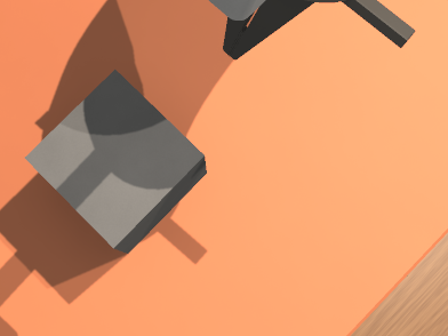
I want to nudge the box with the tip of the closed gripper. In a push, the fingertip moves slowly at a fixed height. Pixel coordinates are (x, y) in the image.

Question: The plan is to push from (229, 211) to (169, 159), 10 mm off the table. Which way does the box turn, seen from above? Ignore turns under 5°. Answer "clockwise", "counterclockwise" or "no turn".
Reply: counterclockwise
